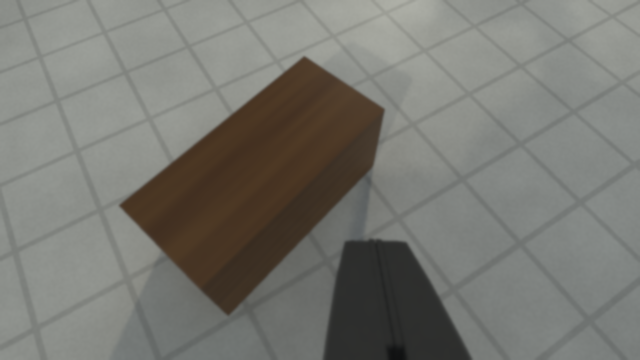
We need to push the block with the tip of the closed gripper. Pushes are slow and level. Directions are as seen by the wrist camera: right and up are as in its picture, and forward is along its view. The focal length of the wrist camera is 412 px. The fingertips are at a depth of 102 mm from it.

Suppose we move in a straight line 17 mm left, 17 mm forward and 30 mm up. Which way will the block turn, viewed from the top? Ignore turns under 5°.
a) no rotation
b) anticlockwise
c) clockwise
b
